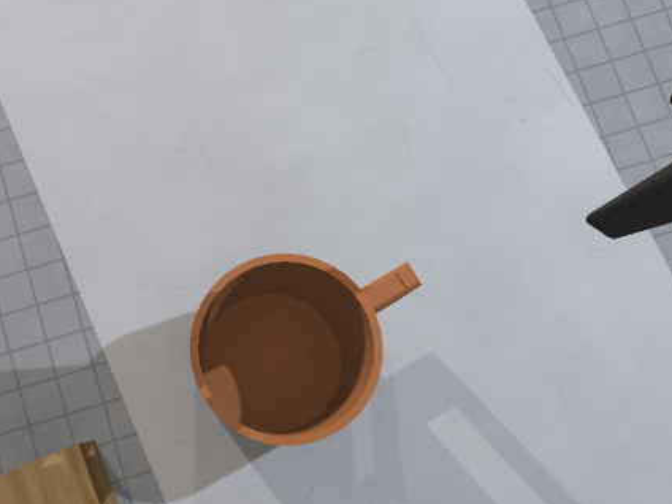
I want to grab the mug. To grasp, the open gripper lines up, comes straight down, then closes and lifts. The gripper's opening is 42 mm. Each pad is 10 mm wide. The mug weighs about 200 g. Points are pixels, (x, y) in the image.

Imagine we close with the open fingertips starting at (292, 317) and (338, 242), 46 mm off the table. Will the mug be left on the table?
No
